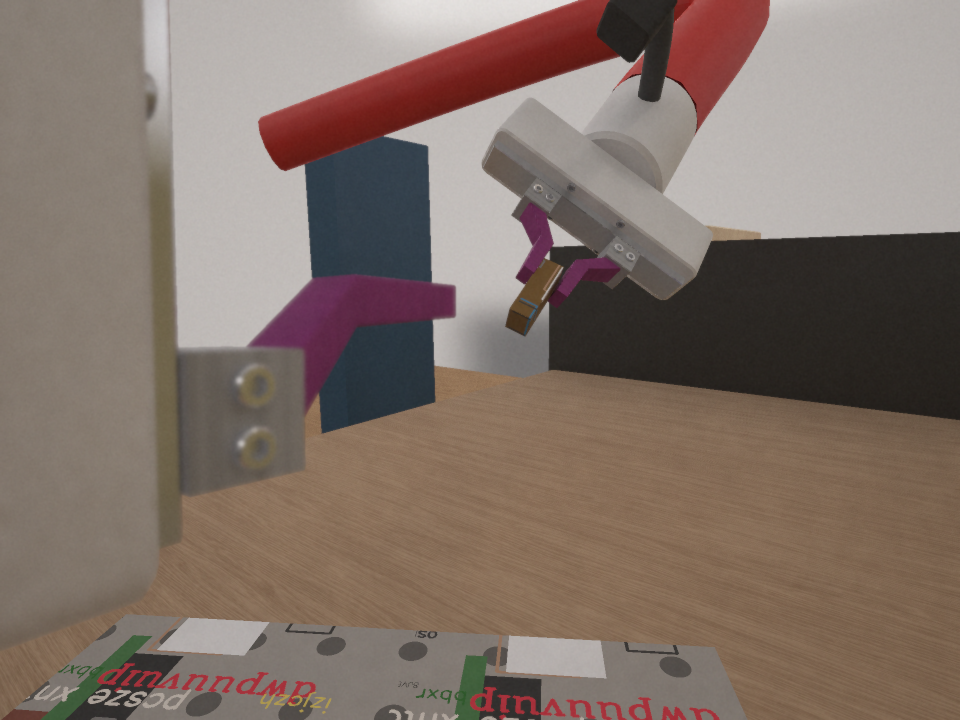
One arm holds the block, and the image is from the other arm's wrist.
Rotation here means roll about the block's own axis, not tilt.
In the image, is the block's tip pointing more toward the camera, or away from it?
Toward
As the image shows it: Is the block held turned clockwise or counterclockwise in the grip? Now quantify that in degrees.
Counterclockwise, 16°
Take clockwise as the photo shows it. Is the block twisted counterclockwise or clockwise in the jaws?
Counterclockwise
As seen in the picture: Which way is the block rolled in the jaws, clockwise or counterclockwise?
Counterclockwise
